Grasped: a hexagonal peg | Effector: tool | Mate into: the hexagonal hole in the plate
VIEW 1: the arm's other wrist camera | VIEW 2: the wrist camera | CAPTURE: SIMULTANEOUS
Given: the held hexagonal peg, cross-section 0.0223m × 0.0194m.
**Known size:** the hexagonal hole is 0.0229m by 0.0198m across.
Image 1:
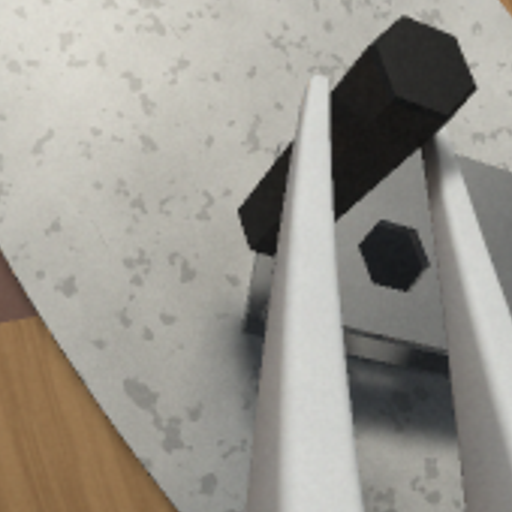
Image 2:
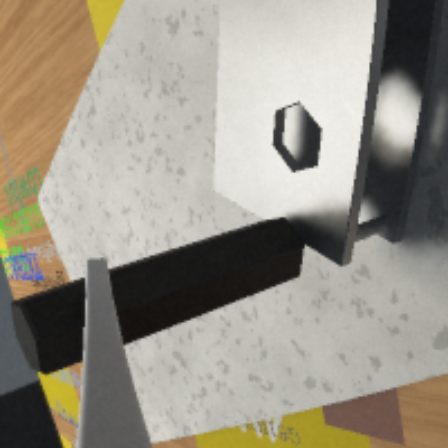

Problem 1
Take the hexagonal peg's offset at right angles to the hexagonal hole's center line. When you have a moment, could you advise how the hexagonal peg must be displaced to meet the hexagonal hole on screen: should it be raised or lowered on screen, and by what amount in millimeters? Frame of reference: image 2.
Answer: Raised, 31.4 mm
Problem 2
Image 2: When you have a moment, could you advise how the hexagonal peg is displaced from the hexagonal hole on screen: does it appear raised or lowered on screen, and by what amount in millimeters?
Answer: Lowered, 31.4 mm
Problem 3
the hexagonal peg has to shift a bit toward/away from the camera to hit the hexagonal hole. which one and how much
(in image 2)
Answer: toward, 18.3 mm
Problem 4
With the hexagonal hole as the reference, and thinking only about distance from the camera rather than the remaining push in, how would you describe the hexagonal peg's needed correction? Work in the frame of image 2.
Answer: Closer to the camera
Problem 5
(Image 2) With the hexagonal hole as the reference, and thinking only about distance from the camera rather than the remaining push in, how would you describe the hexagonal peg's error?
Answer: Further from the camera than the target
